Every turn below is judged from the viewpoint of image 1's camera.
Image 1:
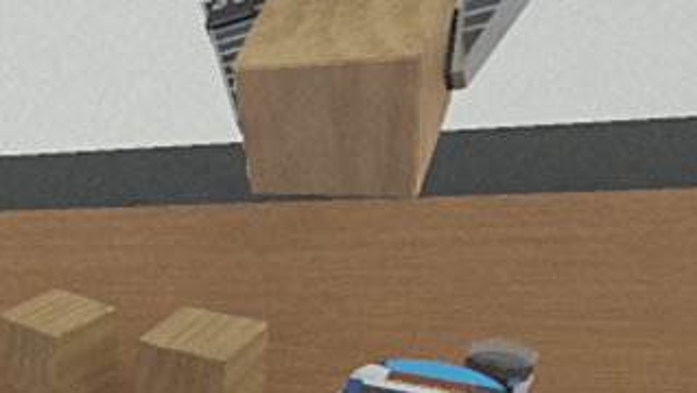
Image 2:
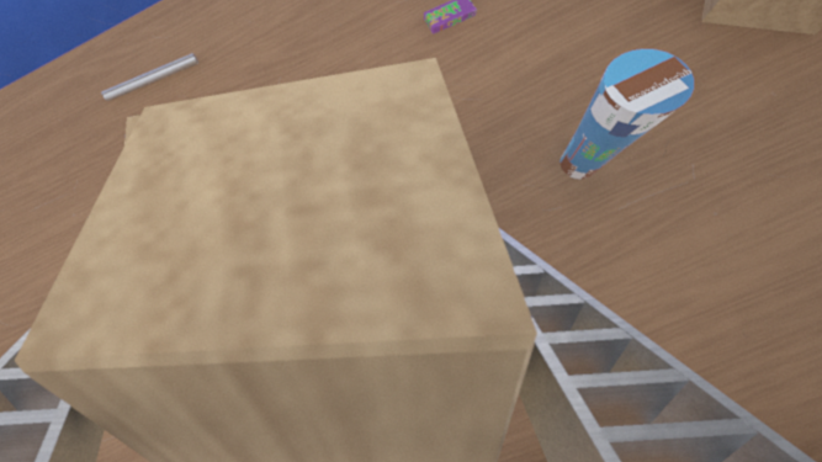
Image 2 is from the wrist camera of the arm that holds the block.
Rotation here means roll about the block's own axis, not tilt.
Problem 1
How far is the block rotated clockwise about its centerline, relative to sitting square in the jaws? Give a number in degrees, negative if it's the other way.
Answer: 9
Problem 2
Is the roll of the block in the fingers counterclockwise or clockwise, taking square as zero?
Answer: Clockwise
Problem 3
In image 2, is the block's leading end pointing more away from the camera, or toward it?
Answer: Away
